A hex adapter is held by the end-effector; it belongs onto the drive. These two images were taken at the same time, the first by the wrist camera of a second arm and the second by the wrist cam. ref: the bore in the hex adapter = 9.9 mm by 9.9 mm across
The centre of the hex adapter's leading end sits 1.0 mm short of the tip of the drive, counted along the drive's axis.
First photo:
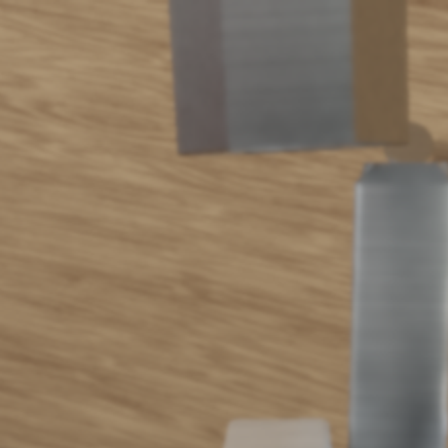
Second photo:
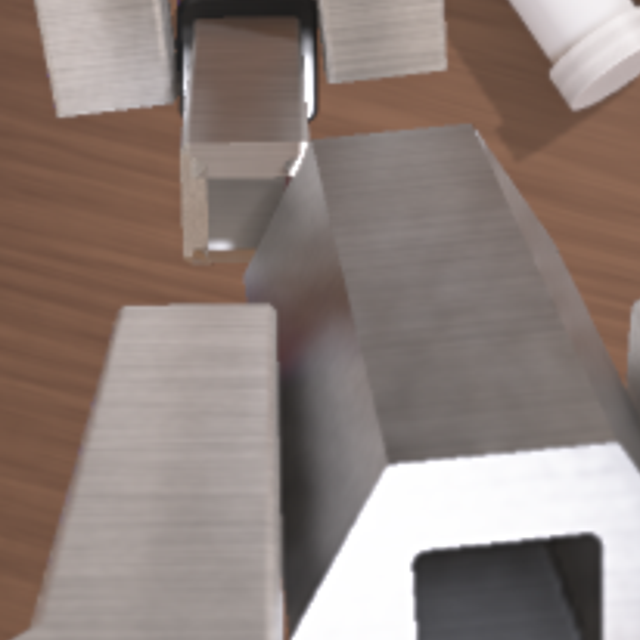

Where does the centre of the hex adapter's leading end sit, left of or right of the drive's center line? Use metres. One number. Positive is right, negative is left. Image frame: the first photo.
-0.0110

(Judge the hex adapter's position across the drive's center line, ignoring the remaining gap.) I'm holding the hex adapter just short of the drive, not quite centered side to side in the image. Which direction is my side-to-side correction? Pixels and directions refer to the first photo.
Rightward.

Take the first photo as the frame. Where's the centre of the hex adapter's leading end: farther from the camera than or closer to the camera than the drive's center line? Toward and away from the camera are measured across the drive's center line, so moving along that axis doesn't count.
farther

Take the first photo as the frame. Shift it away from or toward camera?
Toward

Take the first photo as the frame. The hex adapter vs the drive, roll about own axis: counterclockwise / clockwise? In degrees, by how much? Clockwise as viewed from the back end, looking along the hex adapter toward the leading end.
counterclockwise, 4°

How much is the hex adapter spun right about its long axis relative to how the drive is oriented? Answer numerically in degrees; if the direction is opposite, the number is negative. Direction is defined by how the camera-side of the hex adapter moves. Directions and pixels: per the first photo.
4

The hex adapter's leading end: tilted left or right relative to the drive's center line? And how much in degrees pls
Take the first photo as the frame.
right, 3°
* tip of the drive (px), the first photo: (406, 162)
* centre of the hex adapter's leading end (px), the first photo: (293, 150)
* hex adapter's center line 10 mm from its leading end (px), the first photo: (288, 44)
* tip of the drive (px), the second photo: (245, 213)
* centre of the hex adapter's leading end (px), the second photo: (398, 258)
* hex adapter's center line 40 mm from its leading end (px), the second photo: (482, 531)
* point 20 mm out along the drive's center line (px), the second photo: (244, 326)
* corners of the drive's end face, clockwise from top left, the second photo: (191, 163), (298, 162), (299, 261), (194, 263)
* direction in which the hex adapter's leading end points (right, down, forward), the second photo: [-0.05, -0.46, 0.89]
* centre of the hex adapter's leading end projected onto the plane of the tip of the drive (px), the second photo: (397, 252)
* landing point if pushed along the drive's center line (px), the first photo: (293, 161)

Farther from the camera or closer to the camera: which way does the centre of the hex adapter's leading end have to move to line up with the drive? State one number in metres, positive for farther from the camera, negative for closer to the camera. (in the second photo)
-0.0040

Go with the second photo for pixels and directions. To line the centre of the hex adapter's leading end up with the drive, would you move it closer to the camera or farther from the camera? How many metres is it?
closer, 0.0040 m
